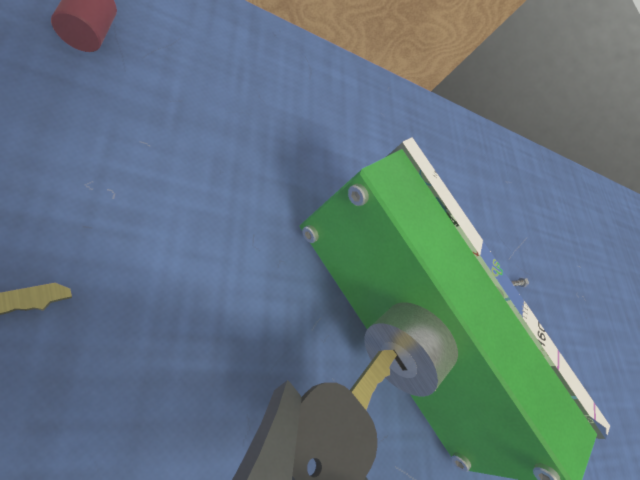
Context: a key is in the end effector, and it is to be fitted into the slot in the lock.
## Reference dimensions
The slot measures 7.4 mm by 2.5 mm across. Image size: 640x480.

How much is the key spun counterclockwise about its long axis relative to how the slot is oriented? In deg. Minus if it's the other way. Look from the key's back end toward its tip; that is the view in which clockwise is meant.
0

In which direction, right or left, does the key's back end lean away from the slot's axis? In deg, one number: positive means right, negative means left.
6

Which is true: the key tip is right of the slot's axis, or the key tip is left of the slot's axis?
left

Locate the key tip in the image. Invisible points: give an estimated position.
[392, 352]

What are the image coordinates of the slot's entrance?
[398, 360]

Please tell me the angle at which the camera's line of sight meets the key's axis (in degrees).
57 deg

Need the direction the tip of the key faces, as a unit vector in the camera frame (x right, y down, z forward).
[0.61, -0.50, 0.62]

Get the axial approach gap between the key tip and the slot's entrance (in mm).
0.3 mm

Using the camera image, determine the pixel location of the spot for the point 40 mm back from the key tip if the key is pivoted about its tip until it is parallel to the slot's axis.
[299, 451]
